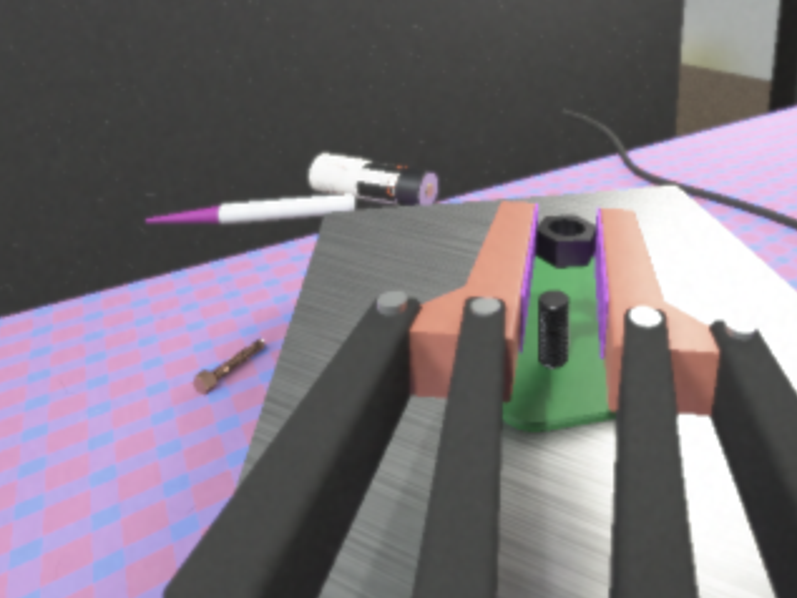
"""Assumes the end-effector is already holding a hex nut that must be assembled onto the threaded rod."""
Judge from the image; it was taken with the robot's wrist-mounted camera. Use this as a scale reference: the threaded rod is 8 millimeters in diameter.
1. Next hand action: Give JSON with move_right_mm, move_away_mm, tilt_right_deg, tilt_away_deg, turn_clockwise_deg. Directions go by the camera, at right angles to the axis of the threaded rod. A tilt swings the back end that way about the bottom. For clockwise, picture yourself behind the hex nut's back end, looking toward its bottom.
{"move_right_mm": -2.4, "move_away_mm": 5.6, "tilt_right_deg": -2, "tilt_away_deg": 0, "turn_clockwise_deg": 0}
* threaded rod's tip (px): (554, 298)
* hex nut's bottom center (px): (565, 254)
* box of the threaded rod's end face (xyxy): [538, 289, 569, 306]
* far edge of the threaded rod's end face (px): (554, 289)
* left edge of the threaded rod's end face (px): (538, 297)
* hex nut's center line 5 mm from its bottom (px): (566, 234)
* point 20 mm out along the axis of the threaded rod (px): (555, 223)
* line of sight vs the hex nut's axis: 62°
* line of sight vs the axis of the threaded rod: 58°
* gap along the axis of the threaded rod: 15 mm
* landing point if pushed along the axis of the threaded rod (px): (563, 311)
